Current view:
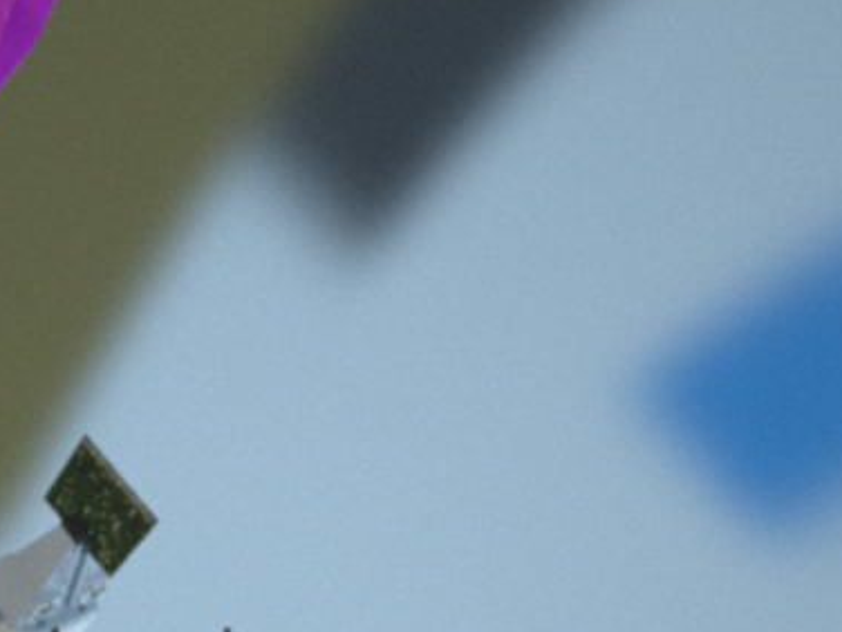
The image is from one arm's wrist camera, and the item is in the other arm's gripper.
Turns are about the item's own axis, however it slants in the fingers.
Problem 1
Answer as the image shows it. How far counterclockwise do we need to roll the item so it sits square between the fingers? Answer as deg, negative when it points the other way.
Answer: -7

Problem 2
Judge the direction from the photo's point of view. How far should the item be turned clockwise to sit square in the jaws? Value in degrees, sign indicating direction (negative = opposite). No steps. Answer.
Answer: 7
